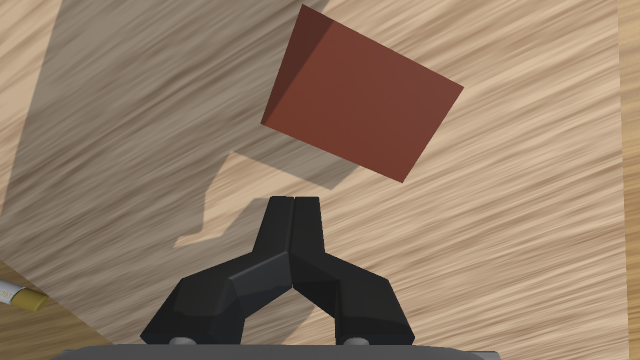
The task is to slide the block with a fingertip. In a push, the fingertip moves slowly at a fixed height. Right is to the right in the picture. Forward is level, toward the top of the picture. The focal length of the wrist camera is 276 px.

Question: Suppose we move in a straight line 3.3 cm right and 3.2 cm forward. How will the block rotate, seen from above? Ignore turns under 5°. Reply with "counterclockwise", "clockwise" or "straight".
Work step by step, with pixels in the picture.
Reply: The push goes from (295, 216) to (388, 139).
In the picture, it goes mostly right.
The center of mass is at (352, 95).
The push's line passes below the center of mass.
Pushing right, below the center of mass, turns it counterclockwise.
Answer: counterclockwise
